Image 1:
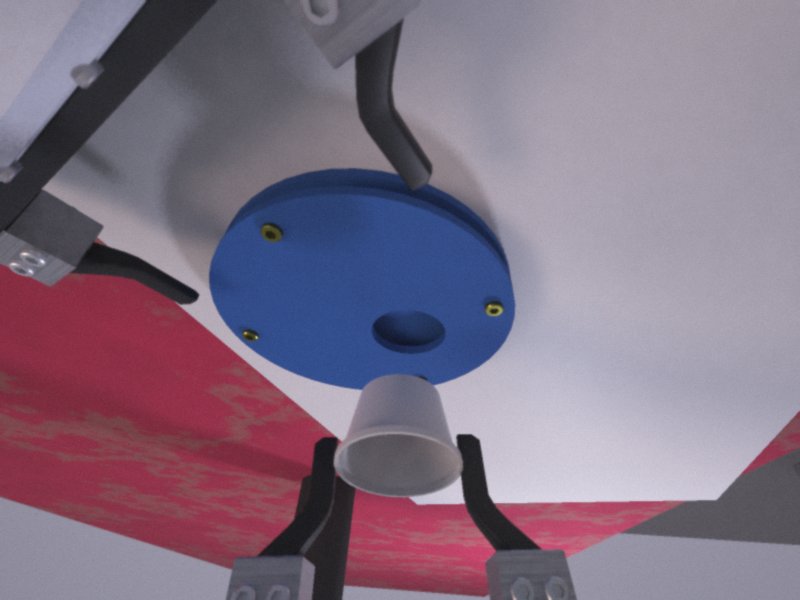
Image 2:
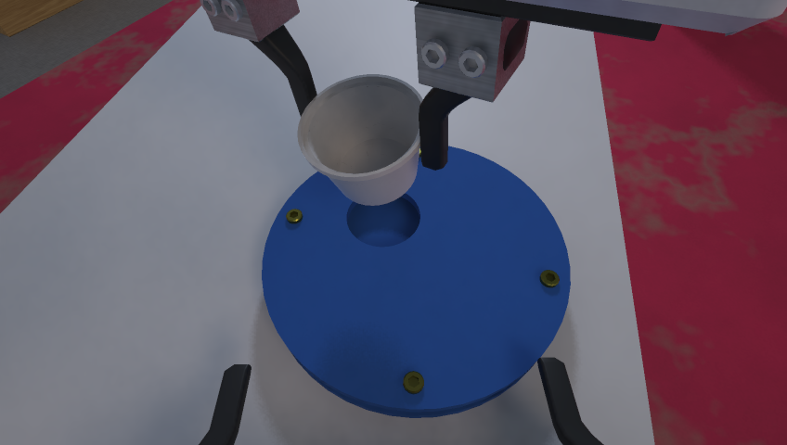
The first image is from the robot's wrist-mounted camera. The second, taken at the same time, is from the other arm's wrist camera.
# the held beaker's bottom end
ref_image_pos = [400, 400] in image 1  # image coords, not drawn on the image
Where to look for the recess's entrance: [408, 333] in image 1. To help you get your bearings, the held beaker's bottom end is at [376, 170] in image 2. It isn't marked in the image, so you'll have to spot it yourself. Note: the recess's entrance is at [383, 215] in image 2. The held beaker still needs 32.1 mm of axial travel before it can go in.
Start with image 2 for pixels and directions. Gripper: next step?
Swing the held beaker's back end 8 degrees right and 8 degrees farther from the camera, pivoting on its leading end. Shift the held beaker 1.4 mm right and 4.3 mm farther from the camera. Then guide it straight in.
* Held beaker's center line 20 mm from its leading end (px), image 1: [398, 454]
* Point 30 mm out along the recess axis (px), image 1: [404, 400]
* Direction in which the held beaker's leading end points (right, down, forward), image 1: [0.03, -0.63, 0.77]
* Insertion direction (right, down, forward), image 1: [0.07, -0.76, 0.64]
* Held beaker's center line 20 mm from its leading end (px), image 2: [364, 131]
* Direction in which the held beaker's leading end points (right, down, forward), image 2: [0.14, 0.46, 0.88]
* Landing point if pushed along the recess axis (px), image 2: [380, 224]
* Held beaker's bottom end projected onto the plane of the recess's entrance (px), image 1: [405, 327]

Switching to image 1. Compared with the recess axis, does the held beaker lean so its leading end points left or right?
Left
